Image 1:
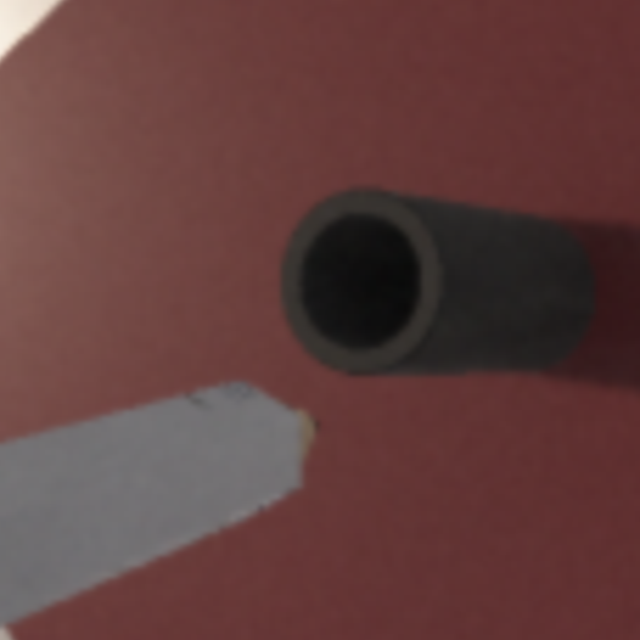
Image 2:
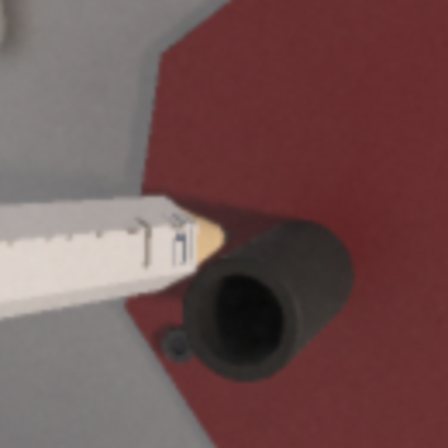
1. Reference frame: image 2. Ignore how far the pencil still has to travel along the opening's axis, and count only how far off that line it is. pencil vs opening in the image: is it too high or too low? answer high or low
high
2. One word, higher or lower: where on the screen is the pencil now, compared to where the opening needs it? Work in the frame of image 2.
higher
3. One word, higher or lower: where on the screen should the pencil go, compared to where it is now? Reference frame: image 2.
lower
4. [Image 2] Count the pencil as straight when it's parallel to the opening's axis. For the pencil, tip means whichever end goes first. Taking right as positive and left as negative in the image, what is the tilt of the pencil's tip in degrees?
11°
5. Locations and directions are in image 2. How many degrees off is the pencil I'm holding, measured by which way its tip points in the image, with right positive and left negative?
11°
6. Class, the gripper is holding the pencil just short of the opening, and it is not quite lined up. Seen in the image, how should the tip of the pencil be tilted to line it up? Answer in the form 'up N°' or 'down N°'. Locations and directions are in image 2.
up 5°
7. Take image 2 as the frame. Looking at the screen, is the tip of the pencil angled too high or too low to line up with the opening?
Too low
